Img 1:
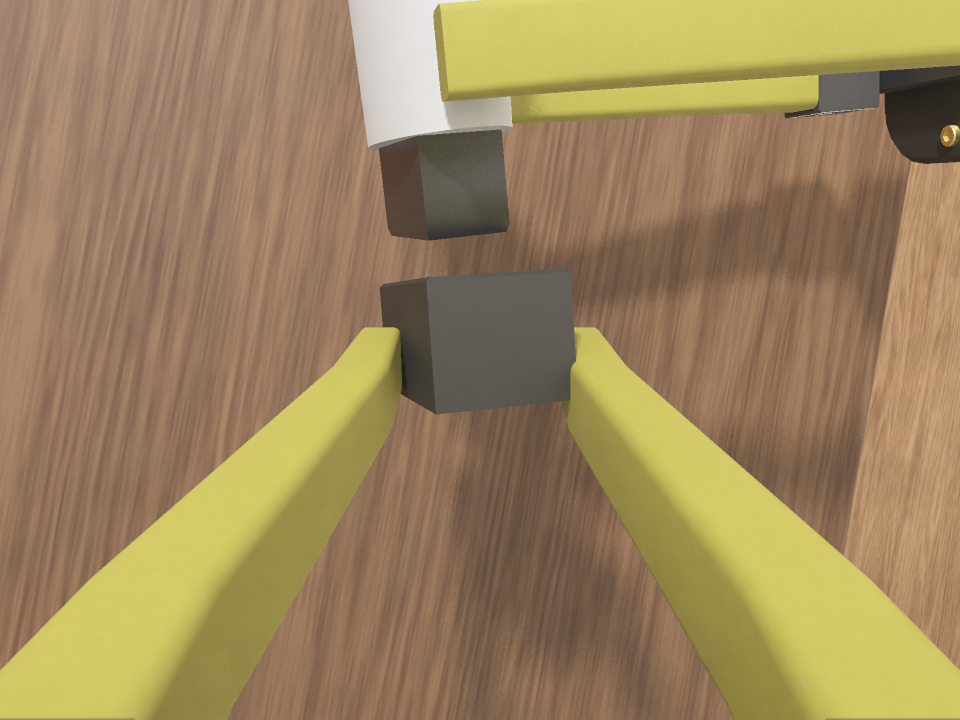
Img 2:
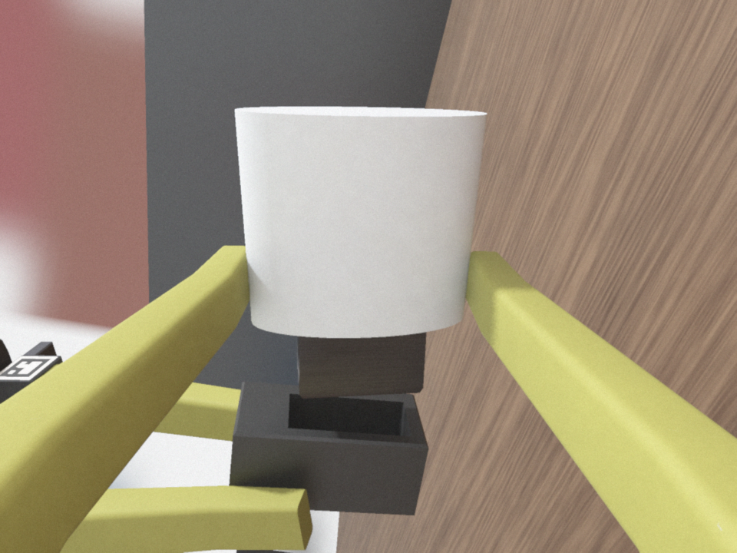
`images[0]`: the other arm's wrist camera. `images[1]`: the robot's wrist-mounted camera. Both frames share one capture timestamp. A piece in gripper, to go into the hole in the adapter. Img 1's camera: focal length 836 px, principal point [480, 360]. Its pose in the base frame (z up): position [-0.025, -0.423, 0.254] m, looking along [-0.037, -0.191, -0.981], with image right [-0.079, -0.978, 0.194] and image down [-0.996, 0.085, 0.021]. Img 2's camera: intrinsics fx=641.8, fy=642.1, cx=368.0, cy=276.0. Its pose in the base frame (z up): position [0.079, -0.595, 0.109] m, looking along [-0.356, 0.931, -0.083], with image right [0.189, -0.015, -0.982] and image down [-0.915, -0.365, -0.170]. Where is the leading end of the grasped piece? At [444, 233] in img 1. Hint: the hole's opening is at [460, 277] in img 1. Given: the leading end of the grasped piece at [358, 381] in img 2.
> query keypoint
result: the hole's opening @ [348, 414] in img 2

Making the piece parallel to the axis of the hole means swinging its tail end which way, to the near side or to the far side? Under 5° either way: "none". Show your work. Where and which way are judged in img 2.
If it were straight, the piece would be seen about 59° from end-on
It's seen about 62° from end-on
Its tail end leans 62 - 59 = 3° to the far side, so its tip points to the near side
Answer: none

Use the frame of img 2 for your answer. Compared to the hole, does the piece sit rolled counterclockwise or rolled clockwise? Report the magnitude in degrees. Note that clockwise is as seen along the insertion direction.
3° counterclockwise

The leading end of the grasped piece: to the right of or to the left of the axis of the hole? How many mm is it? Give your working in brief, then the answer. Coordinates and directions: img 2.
Tip at [358, 381], hole at [348, 414]
Gap along the axis ≈ 8.7 mm
Pushed straight in, it lands at [353, 410]
Its miss has a component of 4.1 px right
Scale that way ≈ 3.8 px/mm
Offset = 4.1 / 3.8 = 1.1 mm
Answer: 1.1 mm right

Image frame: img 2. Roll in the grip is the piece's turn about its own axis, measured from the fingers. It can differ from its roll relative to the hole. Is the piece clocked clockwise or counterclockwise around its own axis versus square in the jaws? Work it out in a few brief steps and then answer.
Across its tip, its midline runs from [301, 384] to [413, 379]
Square in the fingers, that would run from [301, 380] to [414, 382]
So it's rolled about 8° counterclockwise
Answer: Counterclockwise

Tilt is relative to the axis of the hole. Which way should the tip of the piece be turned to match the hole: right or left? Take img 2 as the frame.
Left

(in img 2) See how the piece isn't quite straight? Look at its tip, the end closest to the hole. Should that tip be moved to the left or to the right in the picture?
Left

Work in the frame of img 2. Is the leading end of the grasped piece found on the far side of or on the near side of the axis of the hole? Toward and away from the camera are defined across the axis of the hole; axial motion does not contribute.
Far side

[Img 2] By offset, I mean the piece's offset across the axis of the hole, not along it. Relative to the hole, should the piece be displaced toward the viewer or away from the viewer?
Toward the viewer

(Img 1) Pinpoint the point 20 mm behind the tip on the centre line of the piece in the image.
[434, 127]

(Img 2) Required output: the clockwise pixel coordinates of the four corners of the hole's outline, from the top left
[289, 393], [403, 402], [411, 436], [287, 428]

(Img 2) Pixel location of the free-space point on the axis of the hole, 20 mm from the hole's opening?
[359, 346]

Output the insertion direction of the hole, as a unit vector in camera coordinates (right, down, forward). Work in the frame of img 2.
[-0.14, 0.92, 0.36]

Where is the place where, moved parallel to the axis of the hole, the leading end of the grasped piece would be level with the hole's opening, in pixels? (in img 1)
[448, 278]

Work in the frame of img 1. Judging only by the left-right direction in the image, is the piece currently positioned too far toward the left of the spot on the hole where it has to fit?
Yes

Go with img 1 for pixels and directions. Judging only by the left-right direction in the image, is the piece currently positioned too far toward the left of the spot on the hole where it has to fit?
Yes
